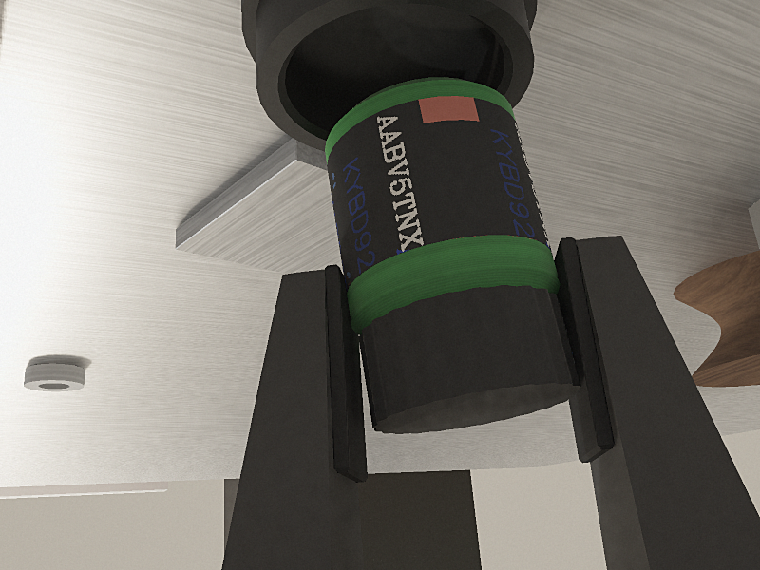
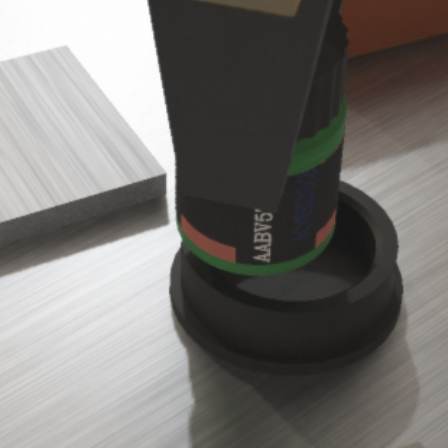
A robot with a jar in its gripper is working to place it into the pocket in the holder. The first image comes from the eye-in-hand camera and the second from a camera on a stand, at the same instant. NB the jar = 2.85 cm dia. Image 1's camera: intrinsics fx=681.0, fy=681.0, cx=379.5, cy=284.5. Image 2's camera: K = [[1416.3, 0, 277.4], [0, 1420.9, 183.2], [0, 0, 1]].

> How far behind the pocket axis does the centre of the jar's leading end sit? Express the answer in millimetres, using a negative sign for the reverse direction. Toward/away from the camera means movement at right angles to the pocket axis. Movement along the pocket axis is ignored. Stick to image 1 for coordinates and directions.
6.0
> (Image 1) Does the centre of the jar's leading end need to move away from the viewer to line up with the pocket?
no
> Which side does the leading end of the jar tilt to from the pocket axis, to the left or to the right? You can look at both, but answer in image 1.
left
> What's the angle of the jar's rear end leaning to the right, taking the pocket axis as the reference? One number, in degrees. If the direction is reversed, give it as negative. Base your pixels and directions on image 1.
4.9
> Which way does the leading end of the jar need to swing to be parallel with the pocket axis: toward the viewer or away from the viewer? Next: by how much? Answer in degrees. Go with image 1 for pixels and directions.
0.5° toward
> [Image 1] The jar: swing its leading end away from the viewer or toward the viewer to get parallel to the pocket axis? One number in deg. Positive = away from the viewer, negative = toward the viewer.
-0.5
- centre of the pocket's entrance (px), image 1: (395, 88)
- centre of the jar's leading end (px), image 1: (417, 130)
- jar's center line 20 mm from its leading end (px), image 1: (442, 250)
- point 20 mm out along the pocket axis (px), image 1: (407, 213)
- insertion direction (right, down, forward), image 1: [-0.07, -0.94, 0.34]
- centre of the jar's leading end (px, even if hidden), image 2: (255, 224)
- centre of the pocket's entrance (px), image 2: (290, 236)
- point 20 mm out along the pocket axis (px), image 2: (297, 149)
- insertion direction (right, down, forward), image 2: [-0.05, 0.78, 0.62]
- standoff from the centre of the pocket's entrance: 3.5 mm
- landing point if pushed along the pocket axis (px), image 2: (254, 239)
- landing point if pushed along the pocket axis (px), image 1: (415, 110)
